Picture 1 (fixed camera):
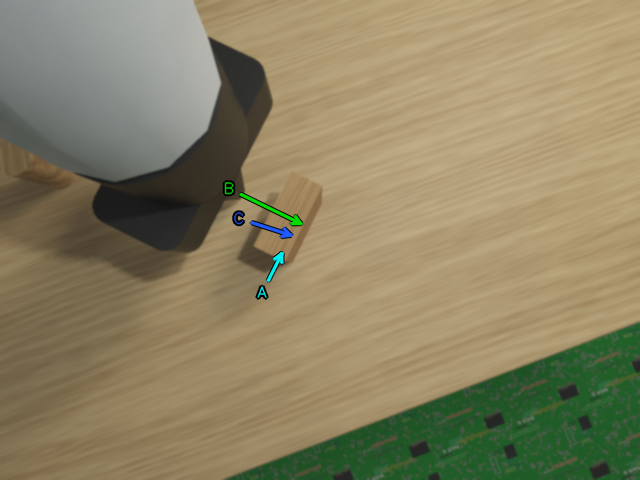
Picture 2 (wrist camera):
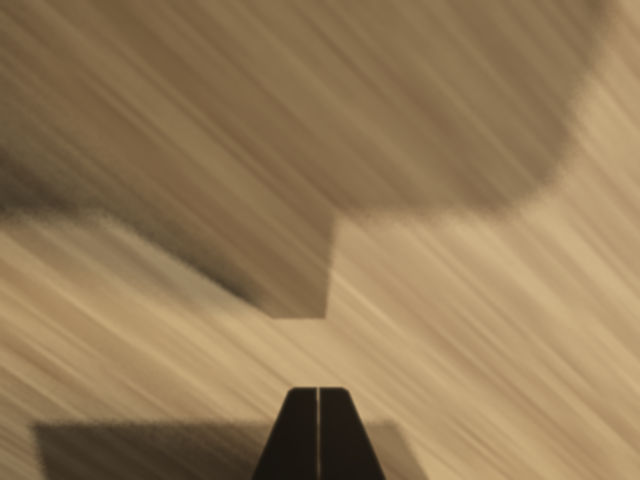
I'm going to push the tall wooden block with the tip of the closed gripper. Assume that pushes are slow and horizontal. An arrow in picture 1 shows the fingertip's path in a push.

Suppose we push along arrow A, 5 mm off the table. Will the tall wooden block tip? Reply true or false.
false
